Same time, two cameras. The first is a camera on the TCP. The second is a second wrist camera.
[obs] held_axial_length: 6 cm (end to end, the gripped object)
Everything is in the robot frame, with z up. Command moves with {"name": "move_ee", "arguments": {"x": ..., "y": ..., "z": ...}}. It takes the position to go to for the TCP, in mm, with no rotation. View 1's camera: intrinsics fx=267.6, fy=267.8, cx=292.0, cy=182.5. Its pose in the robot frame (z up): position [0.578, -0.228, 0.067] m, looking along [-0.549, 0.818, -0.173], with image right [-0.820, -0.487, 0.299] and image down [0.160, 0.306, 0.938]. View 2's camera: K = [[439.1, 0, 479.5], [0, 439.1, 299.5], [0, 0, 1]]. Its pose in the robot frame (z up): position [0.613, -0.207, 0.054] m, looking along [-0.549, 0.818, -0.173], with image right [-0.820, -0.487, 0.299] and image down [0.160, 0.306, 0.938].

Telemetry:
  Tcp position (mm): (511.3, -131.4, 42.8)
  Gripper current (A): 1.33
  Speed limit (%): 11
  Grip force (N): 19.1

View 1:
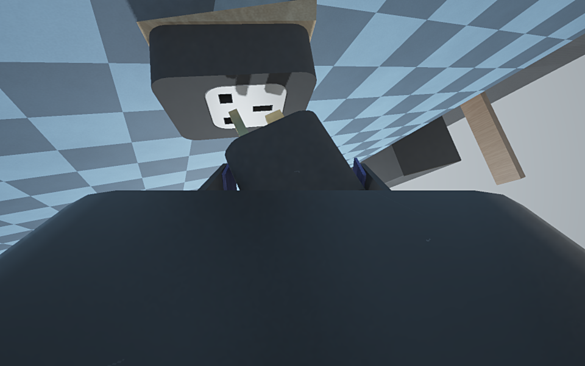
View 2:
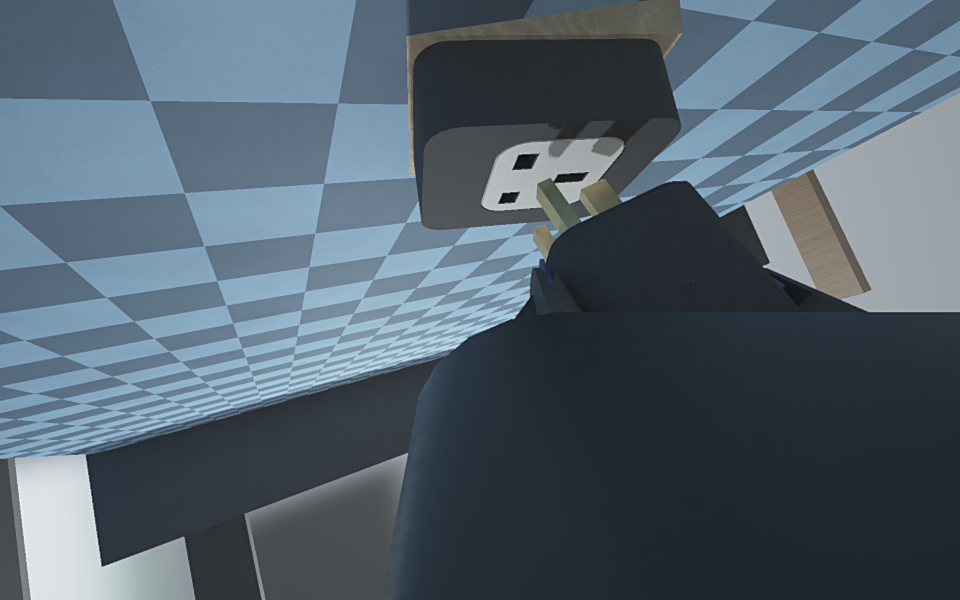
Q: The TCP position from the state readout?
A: (511.3, -131.4, 42.8)
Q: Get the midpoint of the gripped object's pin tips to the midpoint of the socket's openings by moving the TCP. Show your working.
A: Now at (511.3, -131.4, 42.8)
Move by (1.7, 3.9, -8.4)
x: 511.3 + 1.7 = 513.0
y: -131.4 + 3.9 = -127.5
z: 42.8 - 8.4 = 34.4
=> {"name": "move_ee", "arguments": {"x": 513.0, "y": -127.5, "z": 34.4}}
